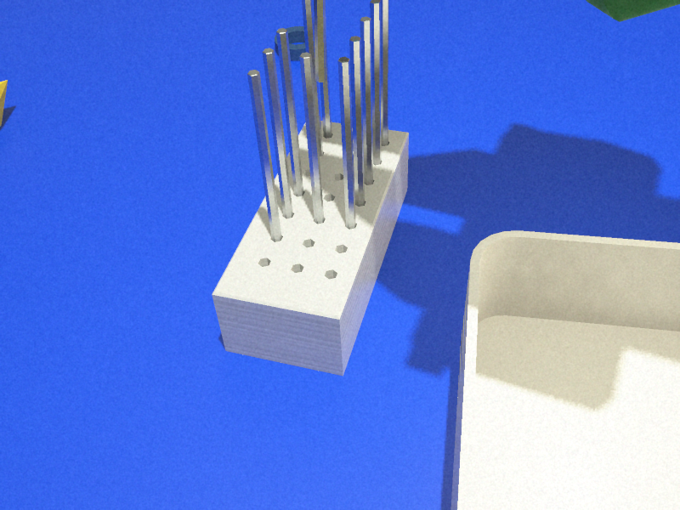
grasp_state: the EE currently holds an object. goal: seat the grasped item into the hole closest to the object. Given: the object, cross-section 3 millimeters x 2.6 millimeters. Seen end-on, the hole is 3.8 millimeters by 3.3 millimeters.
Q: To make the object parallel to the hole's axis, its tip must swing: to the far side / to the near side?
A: Far side

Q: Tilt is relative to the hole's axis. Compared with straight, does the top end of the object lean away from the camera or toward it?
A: away

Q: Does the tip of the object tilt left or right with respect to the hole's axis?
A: Left

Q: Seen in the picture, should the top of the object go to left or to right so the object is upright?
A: left

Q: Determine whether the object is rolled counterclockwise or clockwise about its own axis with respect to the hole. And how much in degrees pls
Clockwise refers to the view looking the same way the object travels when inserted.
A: Unclear from this view: probably between 34 deg clockwise and 2 deg counterclockwise. A closer look or another angle would help.
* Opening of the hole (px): [329, 197]
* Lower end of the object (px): [321, 80]
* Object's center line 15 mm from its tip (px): [320, 25]
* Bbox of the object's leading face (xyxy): [315, 79, 326, 82]
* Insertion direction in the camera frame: [0.04, 0.70, 0.71]
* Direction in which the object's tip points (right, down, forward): [0.00, 0.83, 0.55]
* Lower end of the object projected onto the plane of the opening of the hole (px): [329, 198]
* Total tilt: 12 deg
